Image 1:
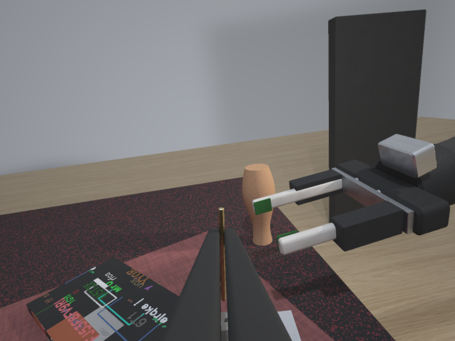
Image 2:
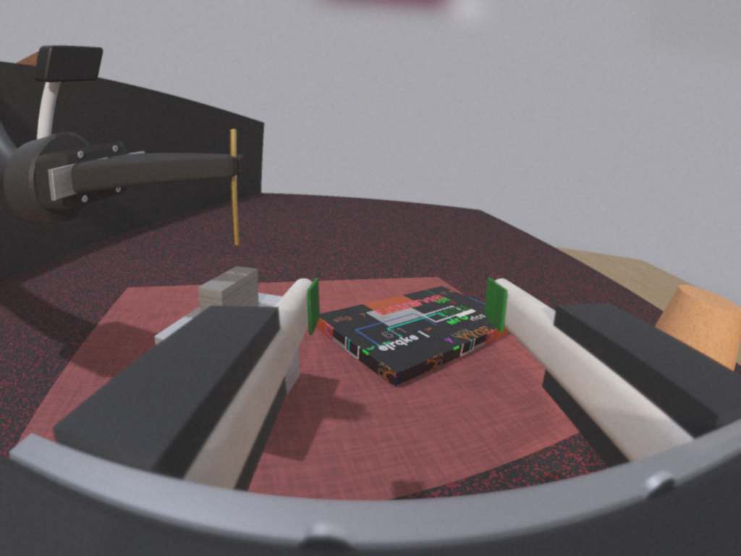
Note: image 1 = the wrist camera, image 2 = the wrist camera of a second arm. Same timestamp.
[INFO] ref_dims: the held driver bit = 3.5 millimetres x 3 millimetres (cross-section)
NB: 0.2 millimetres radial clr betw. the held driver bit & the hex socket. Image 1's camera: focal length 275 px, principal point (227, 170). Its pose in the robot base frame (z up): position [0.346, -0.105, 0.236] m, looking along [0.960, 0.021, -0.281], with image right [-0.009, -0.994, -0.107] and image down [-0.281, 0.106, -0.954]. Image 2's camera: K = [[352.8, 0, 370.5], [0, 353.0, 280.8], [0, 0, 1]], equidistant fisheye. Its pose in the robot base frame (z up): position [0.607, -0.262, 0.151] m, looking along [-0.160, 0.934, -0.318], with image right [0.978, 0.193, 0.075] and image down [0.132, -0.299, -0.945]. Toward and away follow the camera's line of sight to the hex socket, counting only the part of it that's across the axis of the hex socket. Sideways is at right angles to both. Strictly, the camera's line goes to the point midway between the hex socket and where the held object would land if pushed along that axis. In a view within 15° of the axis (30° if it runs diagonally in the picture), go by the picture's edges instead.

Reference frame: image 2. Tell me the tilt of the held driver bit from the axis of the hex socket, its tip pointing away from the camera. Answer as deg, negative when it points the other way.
+4
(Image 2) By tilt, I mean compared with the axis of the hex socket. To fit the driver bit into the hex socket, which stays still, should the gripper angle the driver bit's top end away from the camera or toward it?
Angle the top end 4 degrees away from the camera.
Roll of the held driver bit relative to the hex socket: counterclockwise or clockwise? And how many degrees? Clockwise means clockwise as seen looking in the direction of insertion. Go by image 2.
Unclear from this view: probably between 12° clockwise and 35° counterclockwise. I'd look again from closer, or from another side.
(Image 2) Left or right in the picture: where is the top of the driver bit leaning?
Left
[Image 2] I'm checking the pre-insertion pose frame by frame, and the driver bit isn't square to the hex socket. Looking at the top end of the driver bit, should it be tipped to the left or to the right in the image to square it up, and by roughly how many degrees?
To the right, about 3°
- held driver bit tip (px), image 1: (223, 299)
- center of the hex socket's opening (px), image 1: (226, 320)
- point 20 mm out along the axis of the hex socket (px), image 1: (223, 295)
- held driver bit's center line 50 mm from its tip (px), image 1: (221, 232)
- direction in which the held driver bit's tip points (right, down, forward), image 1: [0.02, 0.96, 0.28]
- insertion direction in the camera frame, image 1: [0.11, 0.95, 0.28]
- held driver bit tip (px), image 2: (236, 244)
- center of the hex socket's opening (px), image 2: (238, 272)
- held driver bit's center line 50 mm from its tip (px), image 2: (233, 157)
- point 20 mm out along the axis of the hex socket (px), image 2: (237, 240)
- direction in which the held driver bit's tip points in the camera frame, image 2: [-0.06, 0.92, 0.40]
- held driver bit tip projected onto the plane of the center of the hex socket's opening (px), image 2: (237, 272)
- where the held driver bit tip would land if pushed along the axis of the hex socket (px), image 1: (226, 320)
